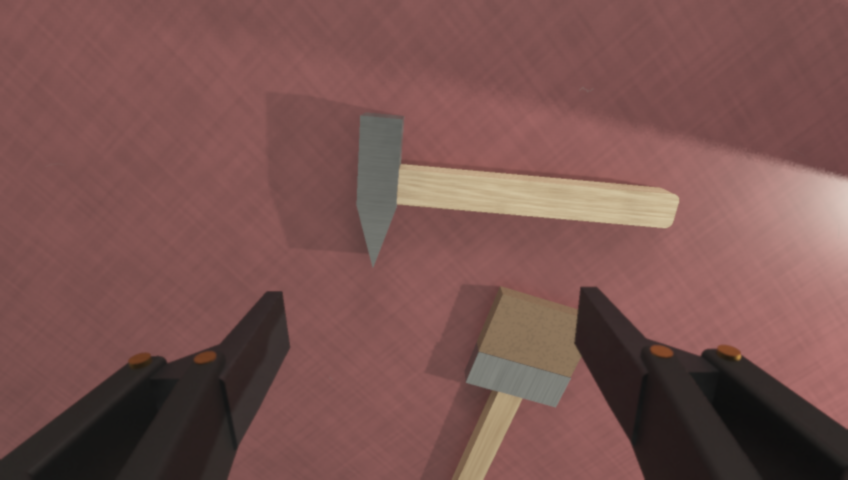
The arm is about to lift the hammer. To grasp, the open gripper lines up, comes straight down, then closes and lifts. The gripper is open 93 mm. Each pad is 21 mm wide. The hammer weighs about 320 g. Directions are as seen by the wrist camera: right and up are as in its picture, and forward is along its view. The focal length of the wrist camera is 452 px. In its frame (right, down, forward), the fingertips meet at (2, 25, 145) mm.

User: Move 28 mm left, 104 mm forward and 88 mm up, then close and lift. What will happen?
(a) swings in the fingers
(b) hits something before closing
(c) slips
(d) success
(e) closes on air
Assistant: d

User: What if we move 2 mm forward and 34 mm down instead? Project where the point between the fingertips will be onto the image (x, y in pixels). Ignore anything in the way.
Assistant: (431, 422)

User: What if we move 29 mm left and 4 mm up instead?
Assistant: (340, 304)

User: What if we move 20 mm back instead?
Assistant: (432, 331)

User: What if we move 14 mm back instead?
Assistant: (432, 326)

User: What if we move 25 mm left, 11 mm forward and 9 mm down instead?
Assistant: (359, 340)

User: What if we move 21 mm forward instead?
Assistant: (430, 308)

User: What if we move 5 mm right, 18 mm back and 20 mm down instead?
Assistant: (450, 399)

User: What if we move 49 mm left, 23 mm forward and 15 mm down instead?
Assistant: (298, 346)
